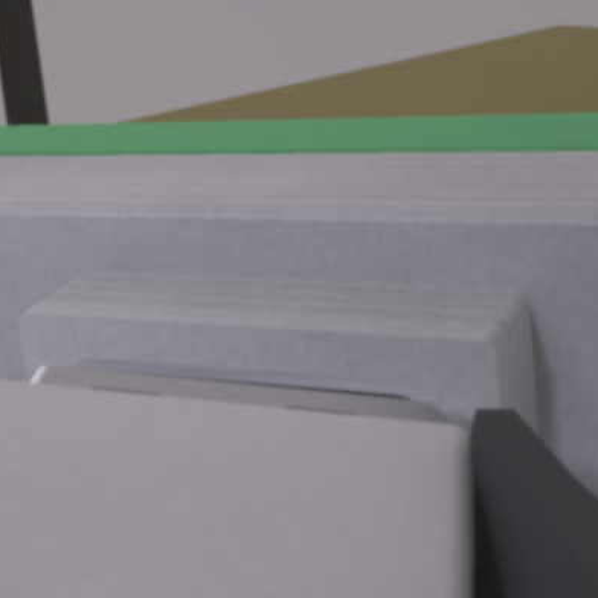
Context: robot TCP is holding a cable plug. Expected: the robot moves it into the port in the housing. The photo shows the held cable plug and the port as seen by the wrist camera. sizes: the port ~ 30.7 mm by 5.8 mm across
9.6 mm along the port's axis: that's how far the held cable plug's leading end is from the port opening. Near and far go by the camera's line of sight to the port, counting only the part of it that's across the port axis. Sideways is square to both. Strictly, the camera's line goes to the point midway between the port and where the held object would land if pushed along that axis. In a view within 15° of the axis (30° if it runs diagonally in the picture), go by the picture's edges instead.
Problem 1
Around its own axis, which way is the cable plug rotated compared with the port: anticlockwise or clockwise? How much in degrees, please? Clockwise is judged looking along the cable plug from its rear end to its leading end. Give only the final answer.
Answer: Clockwise, 8°

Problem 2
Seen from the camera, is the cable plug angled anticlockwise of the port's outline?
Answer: No

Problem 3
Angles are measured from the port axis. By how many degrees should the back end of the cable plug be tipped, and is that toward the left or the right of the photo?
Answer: 13°, toward the left.

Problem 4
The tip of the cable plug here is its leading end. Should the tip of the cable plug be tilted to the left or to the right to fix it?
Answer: The tip should be tilted to the right.

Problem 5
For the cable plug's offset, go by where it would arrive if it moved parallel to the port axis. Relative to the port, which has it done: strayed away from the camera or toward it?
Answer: toward

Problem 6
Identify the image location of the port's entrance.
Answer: (242, 416)

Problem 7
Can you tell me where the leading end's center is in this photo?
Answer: (229, 413)

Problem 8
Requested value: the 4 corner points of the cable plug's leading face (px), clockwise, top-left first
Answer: (25, 361), (449, 401), (445, 468), (29, 424)

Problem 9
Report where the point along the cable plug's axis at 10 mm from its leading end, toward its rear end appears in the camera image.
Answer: (200, 495)

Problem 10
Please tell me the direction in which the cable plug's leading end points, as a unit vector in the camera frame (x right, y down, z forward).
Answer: [0.24, -0.31, 0.92]

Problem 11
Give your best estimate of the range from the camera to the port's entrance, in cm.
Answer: 10.3 cm

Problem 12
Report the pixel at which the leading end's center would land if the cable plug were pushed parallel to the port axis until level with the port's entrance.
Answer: (281, 360)
